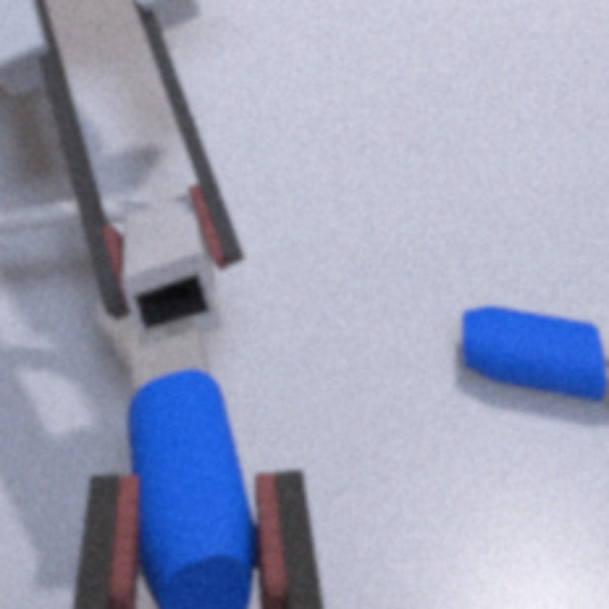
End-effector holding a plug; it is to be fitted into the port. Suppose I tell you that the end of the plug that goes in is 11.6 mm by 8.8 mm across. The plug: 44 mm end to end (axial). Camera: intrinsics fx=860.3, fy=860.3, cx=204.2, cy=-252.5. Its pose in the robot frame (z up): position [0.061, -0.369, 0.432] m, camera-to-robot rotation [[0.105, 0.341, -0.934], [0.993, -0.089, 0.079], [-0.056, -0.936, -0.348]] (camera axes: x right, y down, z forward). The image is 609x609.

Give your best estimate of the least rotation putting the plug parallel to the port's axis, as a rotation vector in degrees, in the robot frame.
[2, 1, -4]
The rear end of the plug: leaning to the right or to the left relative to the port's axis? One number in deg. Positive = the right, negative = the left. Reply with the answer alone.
5
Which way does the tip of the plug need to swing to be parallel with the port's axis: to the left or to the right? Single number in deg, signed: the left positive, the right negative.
-5
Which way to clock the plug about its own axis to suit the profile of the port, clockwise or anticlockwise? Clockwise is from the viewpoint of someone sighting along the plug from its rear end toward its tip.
Anticlockwise
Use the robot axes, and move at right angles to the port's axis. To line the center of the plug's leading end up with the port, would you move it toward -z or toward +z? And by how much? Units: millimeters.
7.0 mm -z
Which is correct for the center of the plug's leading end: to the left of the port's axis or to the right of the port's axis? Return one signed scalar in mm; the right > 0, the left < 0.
-1.7
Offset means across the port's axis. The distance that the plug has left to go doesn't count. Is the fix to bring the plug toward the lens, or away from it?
Away from the lens, 7.4 mm.
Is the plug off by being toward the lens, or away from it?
Toward the lens, 7.4 mm.
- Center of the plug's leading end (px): (164, 344)
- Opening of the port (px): (172, 303)
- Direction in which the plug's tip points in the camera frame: [-0.16, 0.03, 0.99]
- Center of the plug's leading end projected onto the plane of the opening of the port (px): (160, 264)
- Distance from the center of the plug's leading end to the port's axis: 7.6 mm
